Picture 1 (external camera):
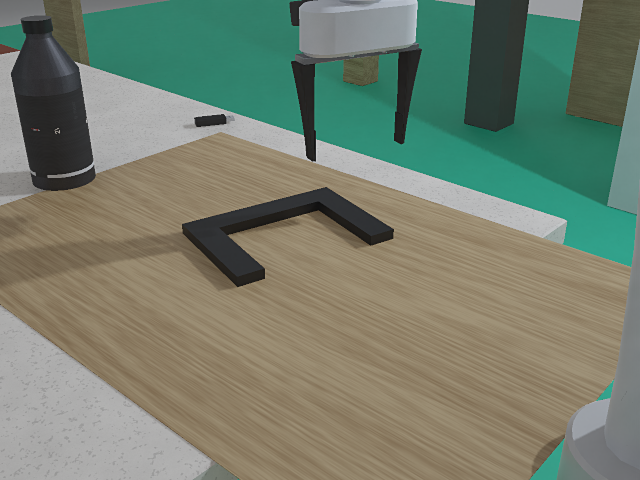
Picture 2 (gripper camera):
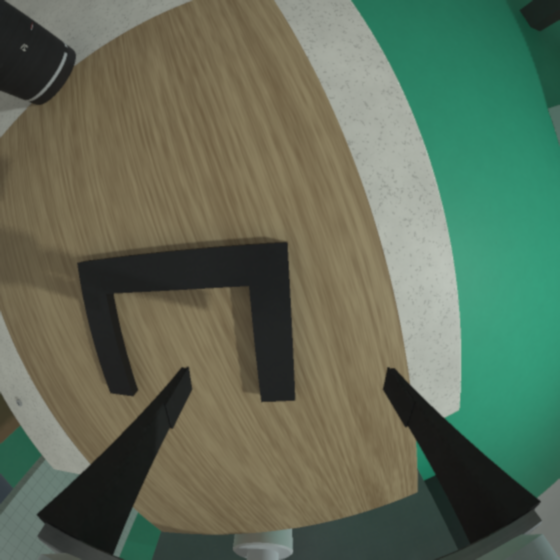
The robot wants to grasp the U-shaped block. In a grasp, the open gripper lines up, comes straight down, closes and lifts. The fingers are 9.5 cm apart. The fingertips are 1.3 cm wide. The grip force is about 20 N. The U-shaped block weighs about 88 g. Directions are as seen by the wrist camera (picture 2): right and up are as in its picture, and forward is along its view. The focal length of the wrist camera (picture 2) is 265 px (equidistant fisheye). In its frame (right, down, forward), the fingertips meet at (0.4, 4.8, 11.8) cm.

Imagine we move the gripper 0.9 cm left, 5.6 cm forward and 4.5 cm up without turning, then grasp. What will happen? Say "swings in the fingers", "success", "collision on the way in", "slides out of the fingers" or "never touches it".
collision on the way in
